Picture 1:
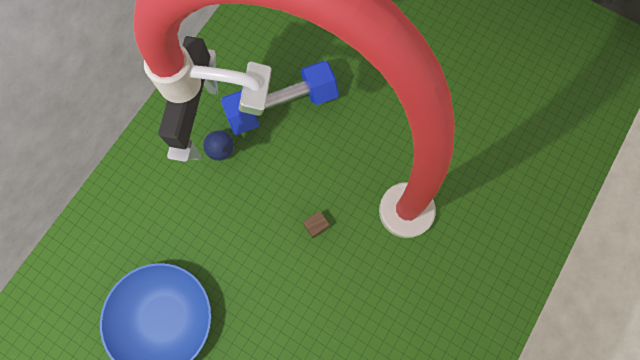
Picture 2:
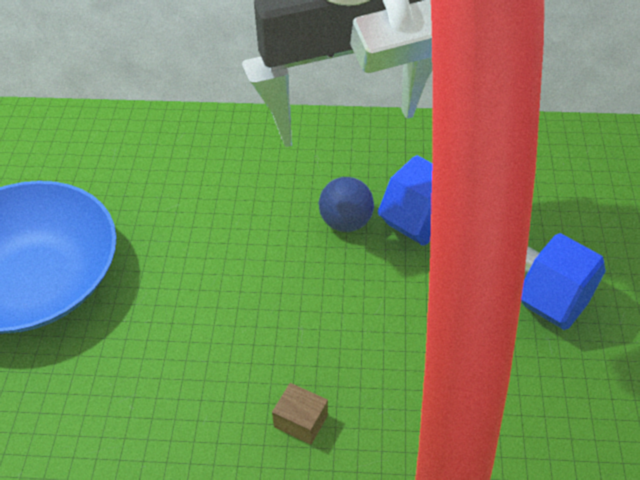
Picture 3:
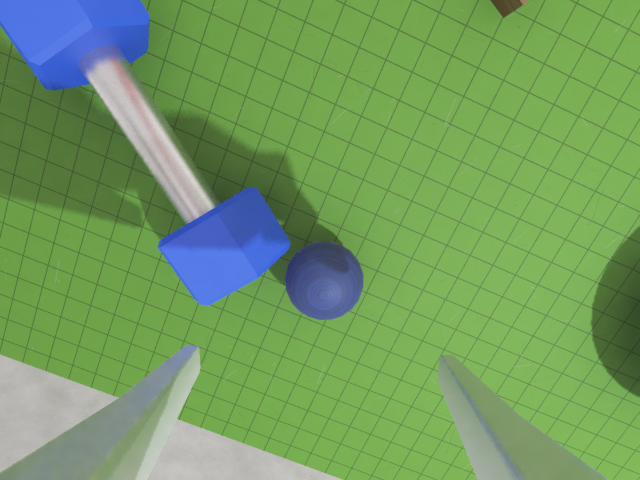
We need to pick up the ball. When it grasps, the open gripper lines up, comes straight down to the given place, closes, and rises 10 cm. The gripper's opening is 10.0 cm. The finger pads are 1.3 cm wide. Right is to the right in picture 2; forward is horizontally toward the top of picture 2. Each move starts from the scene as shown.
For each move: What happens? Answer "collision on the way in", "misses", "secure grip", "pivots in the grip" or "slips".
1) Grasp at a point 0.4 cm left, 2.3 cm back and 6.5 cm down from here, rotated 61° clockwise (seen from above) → misses
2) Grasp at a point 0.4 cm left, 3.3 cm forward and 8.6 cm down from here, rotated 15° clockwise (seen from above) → misses
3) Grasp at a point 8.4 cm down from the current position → collision on the way in
